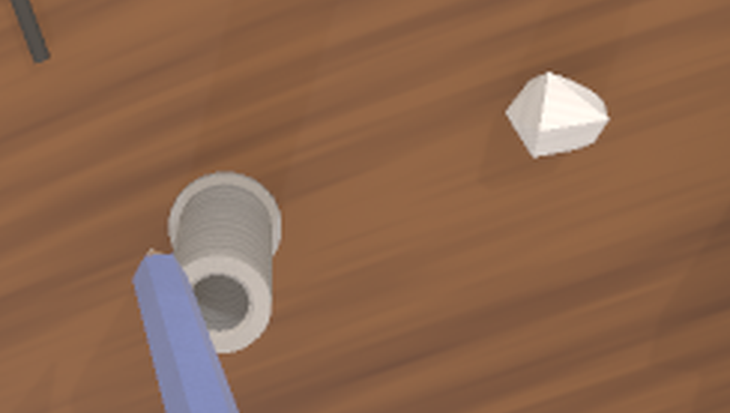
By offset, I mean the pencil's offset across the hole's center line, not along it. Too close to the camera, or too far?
Too close.
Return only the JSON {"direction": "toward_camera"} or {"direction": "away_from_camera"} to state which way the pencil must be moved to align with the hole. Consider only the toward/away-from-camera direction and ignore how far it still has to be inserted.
{"direction": "away_from_camera"}
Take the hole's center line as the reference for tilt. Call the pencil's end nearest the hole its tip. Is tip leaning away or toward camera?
away
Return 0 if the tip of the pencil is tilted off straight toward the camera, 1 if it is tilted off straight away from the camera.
1
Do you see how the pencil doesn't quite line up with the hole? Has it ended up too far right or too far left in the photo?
It's ended up too far left.
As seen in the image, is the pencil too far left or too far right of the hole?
Too far left
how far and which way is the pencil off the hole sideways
13 mm left
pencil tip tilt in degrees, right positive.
-8
